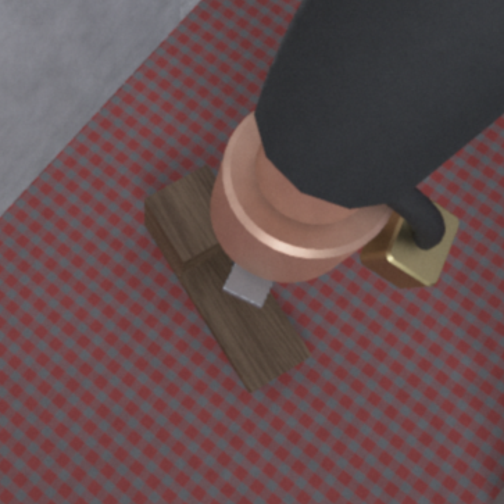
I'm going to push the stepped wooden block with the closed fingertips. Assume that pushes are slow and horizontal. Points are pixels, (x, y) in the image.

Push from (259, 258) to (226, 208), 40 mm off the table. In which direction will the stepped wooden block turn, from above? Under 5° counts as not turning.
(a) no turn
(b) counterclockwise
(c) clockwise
b

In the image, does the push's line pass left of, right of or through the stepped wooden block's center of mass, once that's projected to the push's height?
Right of it

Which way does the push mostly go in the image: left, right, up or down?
up
